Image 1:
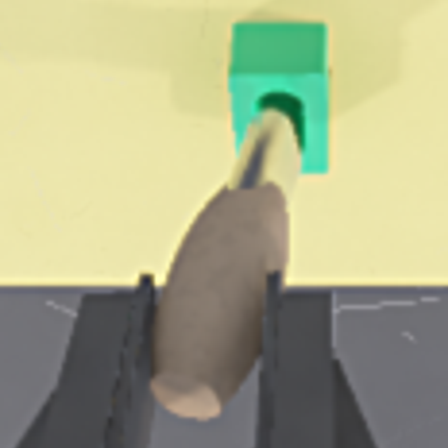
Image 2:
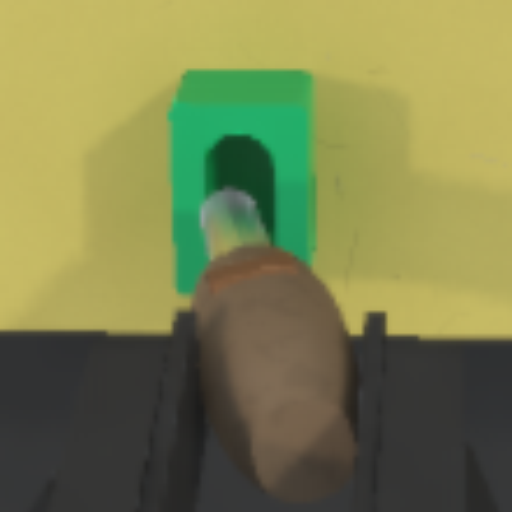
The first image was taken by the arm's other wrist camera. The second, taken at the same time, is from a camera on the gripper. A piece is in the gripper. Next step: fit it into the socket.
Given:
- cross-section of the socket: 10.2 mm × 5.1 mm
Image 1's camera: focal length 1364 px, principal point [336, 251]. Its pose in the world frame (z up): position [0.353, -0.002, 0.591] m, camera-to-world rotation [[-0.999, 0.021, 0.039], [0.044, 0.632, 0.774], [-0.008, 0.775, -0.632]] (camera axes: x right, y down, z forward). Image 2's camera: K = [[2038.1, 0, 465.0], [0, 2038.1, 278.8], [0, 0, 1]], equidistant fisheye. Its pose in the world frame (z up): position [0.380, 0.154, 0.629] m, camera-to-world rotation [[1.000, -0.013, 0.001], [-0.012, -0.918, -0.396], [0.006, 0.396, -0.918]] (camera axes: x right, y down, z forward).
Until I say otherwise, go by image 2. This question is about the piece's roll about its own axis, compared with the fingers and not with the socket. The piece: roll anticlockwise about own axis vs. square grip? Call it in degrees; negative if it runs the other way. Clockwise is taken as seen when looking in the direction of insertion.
10.7
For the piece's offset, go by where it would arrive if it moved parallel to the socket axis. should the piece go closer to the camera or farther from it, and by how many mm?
closer to the camera, 2 mm
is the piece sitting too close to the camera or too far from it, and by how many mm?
too far from the camera, 2 mm
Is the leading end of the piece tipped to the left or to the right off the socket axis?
Left
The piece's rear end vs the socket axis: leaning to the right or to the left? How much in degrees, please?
Right, 12.4°
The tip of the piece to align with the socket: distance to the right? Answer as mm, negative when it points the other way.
-1
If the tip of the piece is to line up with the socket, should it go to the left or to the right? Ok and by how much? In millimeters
Left, 1 mm
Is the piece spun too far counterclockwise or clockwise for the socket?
Counterclockwise
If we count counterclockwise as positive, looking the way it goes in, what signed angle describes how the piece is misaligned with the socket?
10.6°
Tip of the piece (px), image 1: [278, 141]
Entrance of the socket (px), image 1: [280, 127]
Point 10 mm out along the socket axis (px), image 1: [276, 198]
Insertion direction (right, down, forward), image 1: [0.01, -0.77, 0.63]
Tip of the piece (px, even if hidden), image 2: [235, 246]
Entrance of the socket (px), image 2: [239, 202]
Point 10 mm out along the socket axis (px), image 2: [225, 254]
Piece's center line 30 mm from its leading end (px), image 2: [299, 438]
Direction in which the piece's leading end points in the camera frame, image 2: [-0.23, -0.39, 0.89]
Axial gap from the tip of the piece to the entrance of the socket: 4 mm
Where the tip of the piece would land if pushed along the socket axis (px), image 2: [240, 226]
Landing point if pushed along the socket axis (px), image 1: [279, 114]
